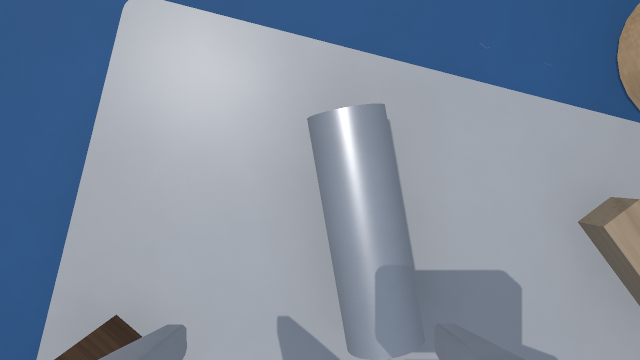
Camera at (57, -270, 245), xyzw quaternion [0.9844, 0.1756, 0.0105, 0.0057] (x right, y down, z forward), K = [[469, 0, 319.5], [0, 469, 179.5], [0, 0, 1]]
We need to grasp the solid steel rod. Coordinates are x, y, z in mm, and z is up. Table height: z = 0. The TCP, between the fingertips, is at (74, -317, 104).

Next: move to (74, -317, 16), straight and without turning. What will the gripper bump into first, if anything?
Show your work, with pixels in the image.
Path of the gripper's tip: (311, 338) to (311, 275)
Height above the table: 104 mm to 16 mm
After 68 mm, a finger hits the solid steel rod at (395, 291).
Answer: The solid steel rod

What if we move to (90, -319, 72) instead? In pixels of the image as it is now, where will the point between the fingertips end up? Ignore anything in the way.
(348, 327)

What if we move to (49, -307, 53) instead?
(261, 250)

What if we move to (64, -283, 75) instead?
(316, 211)
